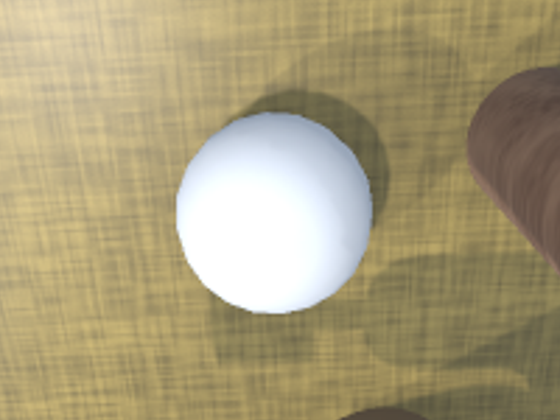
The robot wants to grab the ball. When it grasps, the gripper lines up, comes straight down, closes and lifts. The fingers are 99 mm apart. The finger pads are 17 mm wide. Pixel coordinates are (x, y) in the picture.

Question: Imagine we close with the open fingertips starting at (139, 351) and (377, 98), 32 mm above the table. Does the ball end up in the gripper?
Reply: Yes.
